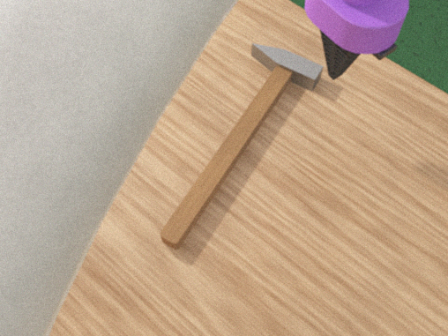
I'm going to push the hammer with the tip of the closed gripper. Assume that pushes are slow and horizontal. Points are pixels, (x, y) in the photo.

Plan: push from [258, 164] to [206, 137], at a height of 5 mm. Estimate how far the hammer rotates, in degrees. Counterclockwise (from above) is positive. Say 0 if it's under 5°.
-21
